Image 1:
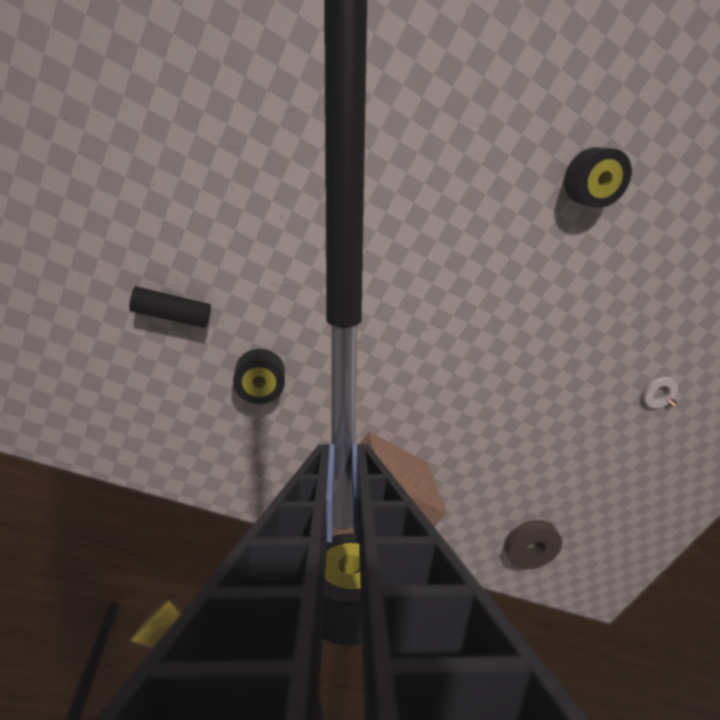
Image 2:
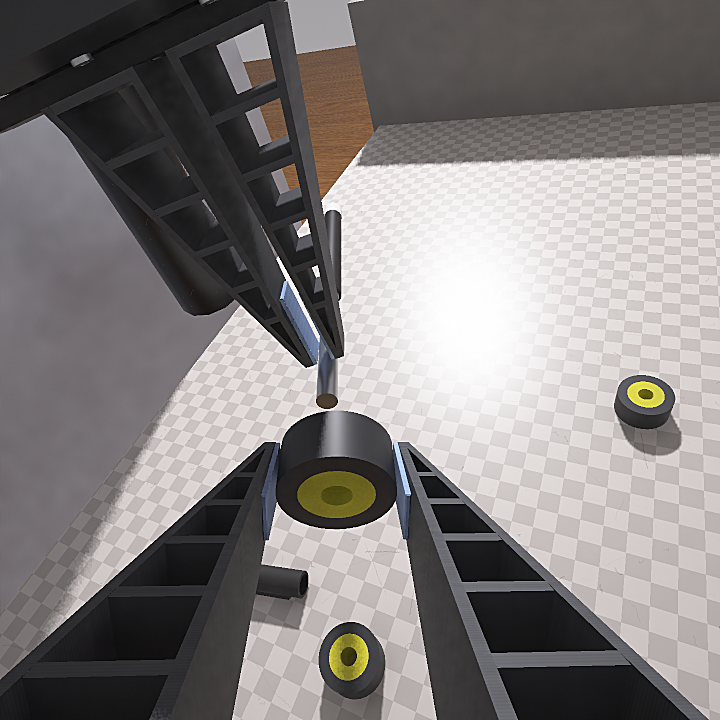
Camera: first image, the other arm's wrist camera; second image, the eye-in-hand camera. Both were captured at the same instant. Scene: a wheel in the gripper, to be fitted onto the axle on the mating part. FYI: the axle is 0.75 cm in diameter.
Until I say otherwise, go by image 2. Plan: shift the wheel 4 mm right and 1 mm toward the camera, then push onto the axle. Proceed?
No. That move goes the wrong way. Shift the wheel 4 mm left and 1 mm toward the camera. Then guide it straight on.
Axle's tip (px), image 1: (342, 522)
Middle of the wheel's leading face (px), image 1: (350, 564)
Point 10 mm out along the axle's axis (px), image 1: (342, 547)
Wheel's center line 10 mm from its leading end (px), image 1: (350, 587)
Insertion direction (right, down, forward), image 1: [0.02, -0.95, -0.32]
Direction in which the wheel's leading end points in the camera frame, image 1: [0.02, -0.95, -0.32]
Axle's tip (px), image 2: (326, 401)
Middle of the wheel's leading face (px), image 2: (337, 447)
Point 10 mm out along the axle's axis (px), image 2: (326, 423)
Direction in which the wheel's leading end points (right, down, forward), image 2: [-0.03, -0.63, 0.77]
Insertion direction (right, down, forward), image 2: [-0.03, -0.63, 0.77]
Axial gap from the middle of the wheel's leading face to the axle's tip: 19 mm
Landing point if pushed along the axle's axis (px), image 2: (337, 403)
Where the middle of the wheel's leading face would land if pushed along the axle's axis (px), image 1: (351, 517)
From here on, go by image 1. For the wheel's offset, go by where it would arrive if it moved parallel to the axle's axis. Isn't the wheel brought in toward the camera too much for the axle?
No
